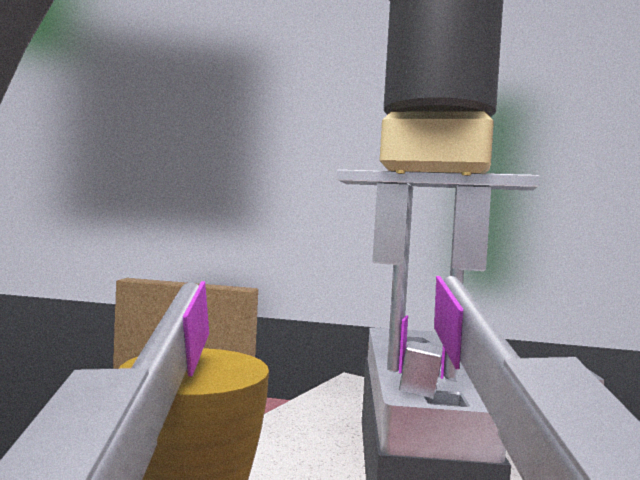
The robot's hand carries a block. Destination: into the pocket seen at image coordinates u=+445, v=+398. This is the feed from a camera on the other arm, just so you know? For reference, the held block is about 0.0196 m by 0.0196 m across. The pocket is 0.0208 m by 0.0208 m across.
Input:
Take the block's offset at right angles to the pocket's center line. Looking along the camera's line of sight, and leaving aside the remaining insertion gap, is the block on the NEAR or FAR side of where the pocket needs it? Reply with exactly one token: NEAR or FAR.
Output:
FAR

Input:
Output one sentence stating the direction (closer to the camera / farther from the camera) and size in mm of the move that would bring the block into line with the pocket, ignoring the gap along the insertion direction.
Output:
Move it 4.3 mm closer to the camera.

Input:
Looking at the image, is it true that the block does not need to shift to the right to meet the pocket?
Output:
No

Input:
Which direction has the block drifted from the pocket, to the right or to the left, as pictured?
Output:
It has drifted to the left.

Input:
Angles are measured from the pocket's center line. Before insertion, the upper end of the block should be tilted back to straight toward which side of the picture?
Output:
Left

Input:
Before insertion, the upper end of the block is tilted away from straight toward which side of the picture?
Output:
Right
